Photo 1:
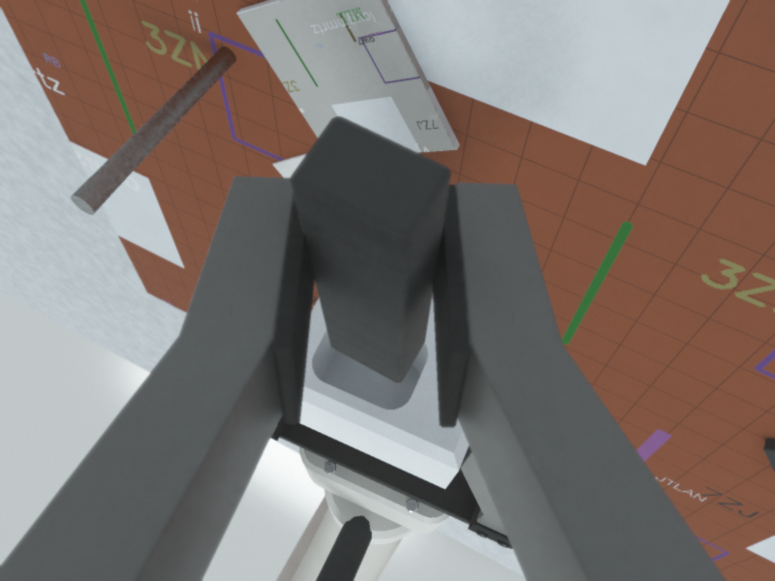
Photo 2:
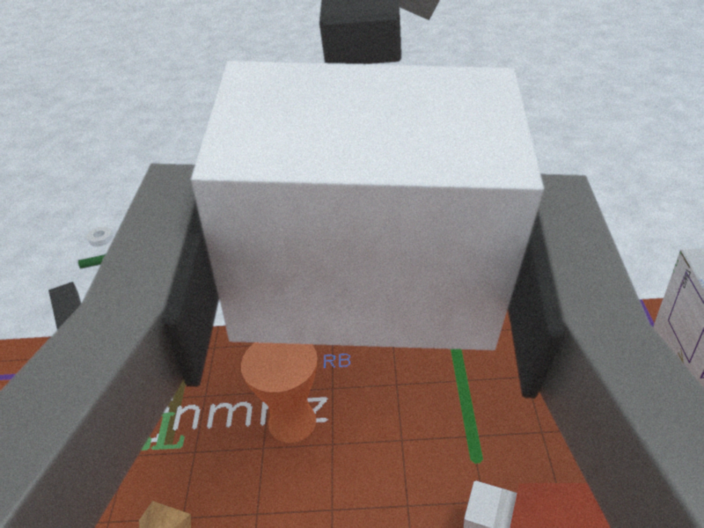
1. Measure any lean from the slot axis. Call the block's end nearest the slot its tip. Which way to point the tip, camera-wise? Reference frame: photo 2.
Toward the camera.

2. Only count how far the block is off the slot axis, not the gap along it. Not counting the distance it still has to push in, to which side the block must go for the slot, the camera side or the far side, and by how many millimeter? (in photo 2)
To the far side, 4 mm.

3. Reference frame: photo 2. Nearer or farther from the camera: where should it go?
farther

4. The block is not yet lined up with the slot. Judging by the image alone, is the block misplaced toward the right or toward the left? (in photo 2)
Toward the right
